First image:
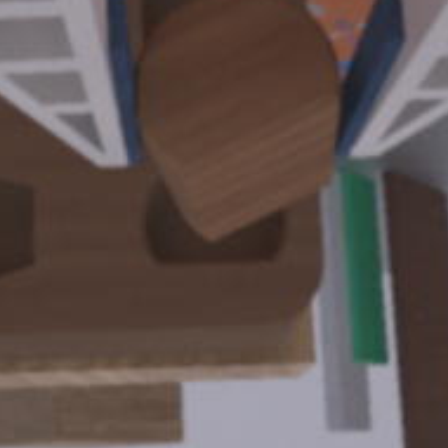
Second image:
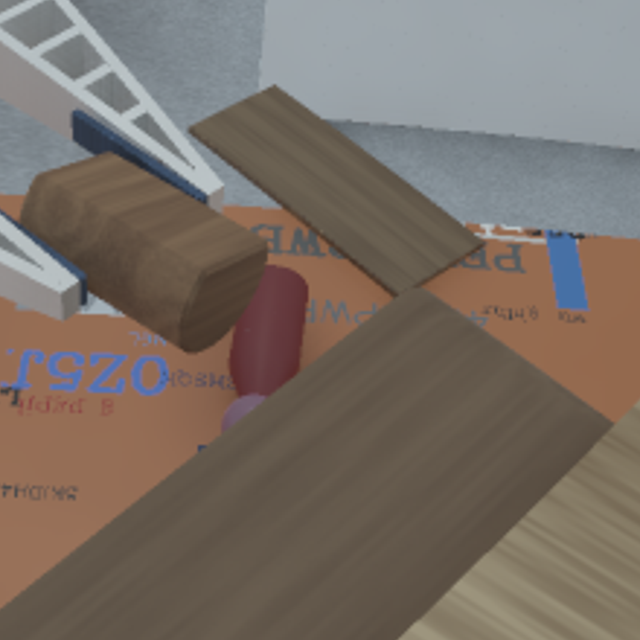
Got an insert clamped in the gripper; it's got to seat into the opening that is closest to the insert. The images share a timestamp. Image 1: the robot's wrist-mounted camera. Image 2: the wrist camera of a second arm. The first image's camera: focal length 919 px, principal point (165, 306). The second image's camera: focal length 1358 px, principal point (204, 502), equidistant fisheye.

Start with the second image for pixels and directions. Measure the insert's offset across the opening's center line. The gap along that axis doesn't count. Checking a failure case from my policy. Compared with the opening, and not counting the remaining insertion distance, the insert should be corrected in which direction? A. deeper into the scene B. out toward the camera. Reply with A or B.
B
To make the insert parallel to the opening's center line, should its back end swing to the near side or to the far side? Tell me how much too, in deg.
far side, 5°
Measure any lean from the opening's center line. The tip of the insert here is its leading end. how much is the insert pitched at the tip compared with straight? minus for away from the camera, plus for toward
-5°
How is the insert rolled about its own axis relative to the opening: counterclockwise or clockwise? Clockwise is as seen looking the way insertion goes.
counterclockwise
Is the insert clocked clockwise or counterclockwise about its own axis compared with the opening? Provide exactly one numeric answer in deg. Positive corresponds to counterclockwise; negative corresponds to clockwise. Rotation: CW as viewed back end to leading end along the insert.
23
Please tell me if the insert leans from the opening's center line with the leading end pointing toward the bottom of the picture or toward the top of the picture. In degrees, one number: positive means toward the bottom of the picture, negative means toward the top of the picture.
-5
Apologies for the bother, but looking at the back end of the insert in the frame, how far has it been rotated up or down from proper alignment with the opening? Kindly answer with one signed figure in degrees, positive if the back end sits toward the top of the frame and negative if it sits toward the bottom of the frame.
-5°
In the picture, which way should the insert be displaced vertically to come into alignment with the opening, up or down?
Down
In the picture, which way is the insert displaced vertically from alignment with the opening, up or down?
Up
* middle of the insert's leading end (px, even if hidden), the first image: (251, 175)
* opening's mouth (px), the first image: (213, 218)
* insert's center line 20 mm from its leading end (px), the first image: (243, 134)
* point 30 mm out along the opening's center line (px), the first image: (218, 169)
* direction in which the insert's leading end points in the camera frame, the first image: [0.15, 0.15, 0.98]
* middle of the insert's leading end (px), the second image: (227, 292)
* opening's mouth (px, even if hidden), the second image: (341, 415)
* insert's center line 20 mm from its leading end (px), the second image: (139, 239)
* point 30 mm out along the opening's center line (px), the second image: (211, 317)
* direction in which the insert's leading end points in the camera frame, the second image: [0.79, 0.53, -0.30]
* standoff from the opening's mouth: 31.2 mm
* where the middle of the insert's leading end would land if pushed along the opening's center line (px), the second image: (362, 391)
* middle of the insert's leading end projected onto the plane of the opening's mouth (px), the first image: (240, 226)
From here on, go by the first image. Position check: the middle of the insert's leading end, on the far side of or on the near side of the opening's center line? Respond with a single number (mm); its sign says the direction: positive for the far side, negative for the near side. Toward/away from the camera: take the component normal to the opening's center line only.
-0.7
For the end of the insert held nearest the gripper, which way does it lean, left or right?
left
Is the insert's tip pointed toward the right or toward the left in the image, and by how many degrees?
Toward the right, 7°
